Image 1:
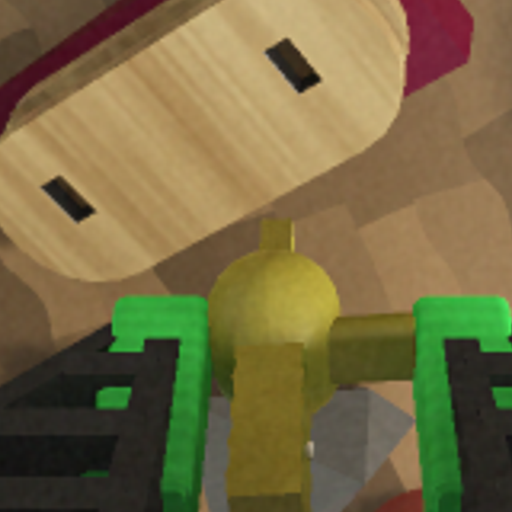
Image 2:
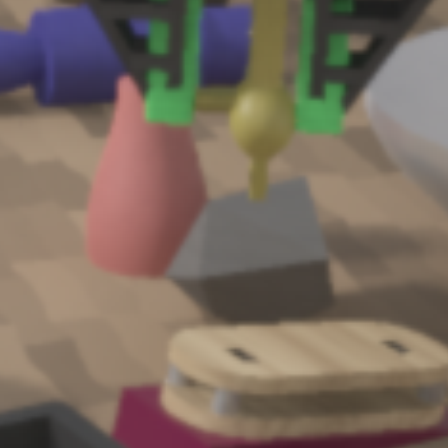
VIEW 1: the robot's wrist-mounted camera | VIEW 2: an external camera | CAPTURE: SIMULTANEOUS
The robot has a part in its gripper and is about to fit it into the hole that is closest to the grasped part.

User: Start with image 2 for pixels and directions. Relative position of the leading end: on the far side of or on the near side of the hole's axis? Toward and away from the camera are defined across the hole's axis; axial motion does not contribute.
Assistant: far side
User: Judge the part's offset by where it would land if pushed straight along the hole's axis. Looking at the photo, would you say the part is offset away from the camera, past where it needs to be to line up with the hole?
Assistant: Yes
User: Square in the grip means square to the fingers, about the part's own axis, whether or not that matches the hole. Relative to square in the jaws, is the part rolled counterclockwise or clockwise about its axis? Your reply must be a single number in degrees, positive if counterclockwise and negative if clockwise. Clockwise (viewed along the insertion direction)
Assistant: 5
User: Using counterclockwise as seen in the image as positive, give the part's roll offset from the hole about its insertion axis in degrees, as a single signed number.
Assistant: -32
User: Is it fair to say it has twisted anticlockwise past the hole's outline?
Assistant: No
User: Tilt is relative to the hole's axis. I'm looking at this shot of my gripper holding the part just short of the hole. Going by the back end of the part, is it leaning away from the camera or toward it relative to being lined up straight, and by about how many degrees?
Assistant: Toward the camera, 5°
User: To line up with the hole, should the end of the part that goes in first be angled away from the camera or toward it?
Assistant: toward
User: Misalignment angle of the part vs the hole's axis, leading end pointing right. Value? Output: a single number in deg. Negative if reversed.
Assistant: 6
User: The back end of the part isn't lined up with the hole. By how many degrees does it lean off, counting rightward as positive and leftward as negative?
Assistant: -6°
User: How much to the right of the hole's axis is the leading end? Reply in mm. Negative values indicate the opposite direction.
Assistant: -2.3
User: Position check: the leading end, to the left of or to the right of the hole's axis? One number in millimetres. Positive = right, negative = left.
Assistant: -2.3
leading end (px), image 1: x=279, y=244
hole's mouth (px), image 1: x=293, y=66
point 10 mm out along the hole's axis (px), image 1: x=282, y=110
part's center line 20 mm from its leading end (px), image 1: x=275, y=364
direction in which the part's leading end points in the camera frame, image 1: [0.00, -0.50, 0.86]
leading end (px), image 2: x=257, y=195
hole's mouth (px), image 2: x=241, y=354
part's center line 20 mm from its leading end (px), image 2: x=263, y=94
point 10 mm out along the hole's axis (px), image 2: x=250, y=304
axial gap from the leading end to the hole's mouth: 30.2 mm
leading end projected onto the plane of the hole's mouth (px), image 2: x=230, y=347
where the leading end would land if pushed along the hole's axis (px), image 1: x=311, y=91
